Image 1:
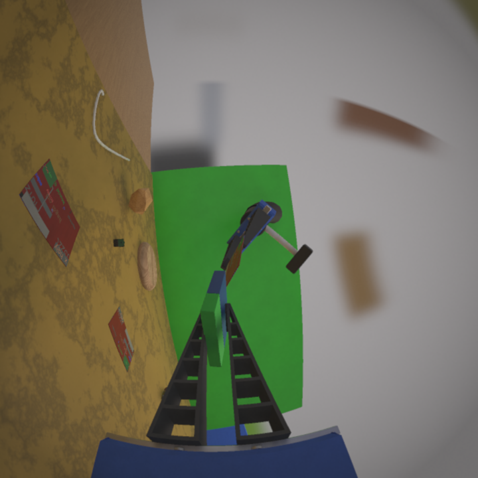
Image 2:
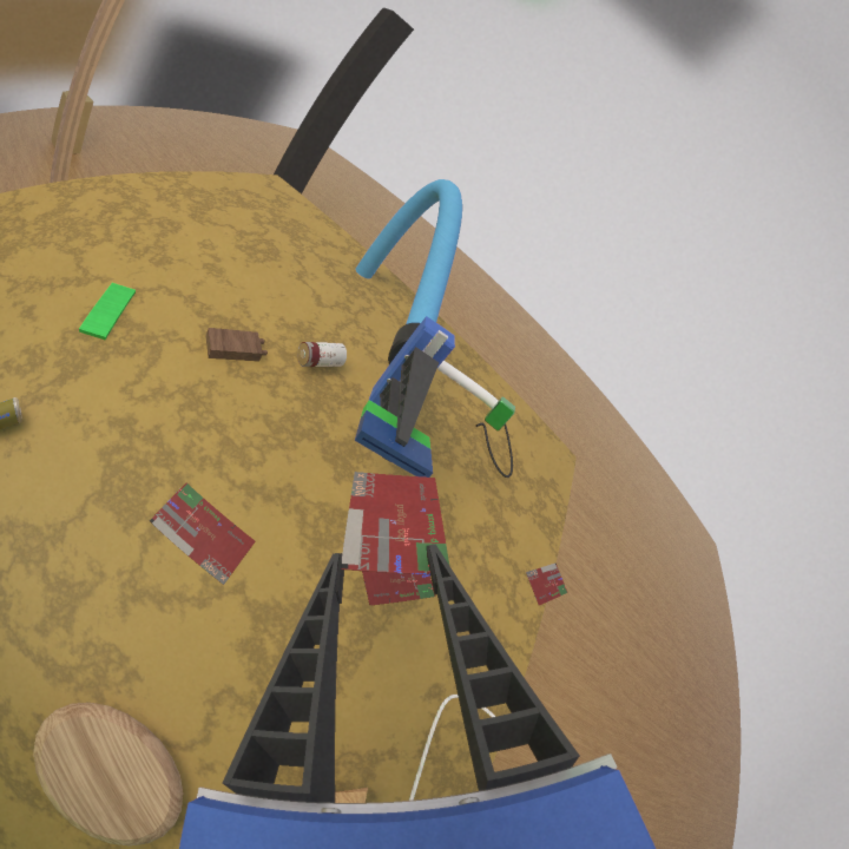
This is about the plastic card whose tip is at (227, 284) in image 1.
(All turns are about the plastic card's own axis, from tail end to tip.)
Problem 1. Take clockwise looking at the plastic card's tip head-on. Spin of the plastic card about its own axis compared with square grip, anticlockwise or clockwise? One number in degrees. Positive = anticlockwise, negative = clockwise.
10
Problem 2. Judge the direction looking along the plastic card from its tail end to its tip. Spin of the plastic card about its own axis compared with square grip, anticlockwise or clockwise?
clockwise
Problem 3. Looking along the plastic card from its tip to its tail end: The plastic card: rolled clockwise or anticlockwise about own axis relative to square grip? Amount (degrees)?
10 degrees anticlockwise
